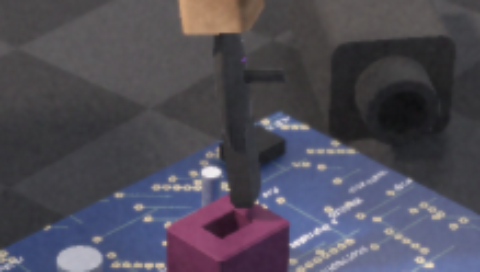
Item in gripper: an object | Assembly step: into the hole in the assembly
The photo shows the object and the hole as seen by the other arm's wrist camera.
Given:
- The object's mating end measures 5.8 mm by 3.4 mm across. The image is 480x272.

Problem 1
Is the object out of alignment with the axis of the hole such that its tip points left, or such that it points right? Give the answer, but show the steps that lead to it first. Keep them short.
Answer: Tip at (247, 202)
20 mm back along its center line: (231, 74)
If it were straight, that would be at (248, 81)
The difference has a component of 17.7 px left
At about 7.2 px/mm, that's 17.7 / 7.2 = 2.5 mm
Its tail end leans asin(2.5 / 20) = 7° that way, so its tip points right
Answer: right
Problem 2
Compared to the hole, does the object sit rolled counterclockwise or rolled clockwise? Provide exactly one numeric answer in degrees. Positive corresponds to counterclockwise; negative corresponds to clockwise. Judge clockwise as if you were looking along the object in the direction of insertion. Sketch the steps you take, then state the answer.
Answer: Across its tip, its midline runs from (239, 202) to (255, 202)
Matched to the hole, that would run from (241, 200) to (253, 204)
So it's rolled about 33° counterclockwise
Answer: 33
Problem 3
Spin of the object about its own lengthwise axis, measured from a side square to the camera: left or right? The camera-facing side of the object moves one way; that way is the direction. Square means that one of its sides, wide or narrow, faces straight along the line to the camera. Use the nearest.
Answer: left
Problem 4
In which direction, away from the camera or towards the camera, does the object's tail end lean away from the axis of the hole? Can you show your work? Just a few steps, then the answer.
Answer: Tip at (247, 202)
20 mm back along its center line: (231, 74)
If it were straight, that would be at (248, 81)
The difference has a component of 9.0 px away from the camera
At about 3.55 px/mm, that's 9.0 / 3.55 = 2.5 mm
Its tail end leans asin(2.5 / 20) = 7° that way, so its tip points towards the camera
Answer: away
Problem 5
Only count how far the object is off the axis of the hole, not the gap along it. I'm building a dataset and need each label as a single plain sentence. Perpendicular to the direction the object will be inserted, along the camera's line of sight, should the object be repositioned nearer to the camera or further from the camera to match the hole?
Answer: It should be repositioned nearer to the camera.
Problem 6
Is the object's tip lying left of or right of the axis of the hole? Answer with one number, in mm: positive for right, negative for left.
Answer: 2.7
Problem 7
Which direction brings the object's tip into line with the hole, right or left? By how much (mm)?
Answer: left, 2.7 mm
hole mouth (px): (228, 223)
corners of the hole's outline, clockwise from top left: (201, 226), (234, 208), (254, 220), (221, 238)
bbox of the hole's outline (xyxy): [201, 208, 254, 238]
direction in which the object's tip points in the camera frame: [0.14, 0.88, 0.45]
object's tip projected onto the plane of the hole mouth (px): (247, 212)
